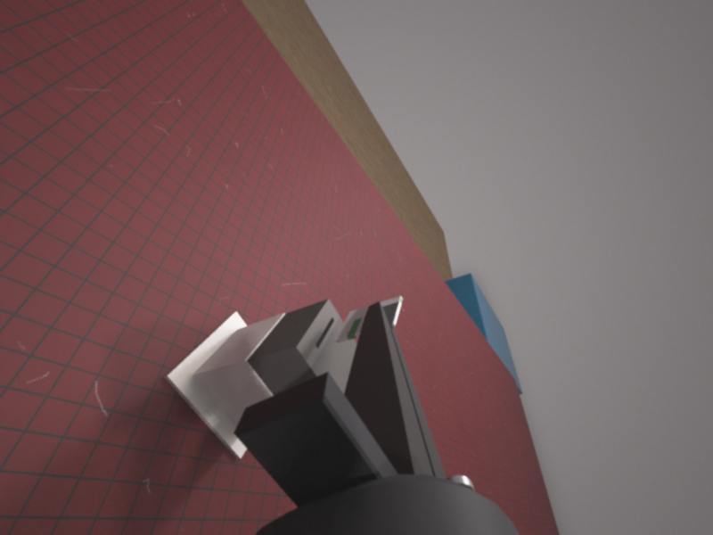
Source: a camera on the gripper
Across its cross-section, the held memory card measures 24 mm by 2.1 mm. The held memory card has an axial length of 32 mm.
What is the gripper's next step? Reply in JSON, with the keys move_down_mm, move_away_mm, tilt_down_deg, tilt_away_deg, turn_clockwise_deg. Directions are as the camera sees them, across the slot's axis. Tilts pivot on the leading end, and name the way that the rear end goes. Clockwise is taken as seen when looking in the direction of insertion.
{"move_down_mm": 0.1, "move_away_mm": -0.2, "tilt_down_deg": 0, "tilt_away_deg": 0, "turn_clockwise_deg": 0}
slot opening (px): [325, 331]
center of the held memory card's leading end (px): [343, 326]
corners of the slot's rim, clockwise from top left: [332, 316], [334, 320], [317, 348], [315, 345]
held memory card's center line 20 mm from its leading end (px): [376, 317]
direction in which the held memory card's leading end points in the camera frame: [-0.83, 0.32, 0.45]
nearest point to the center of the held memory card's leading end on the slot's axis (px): [343, 326]
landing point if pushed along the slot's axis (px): [325, 331]
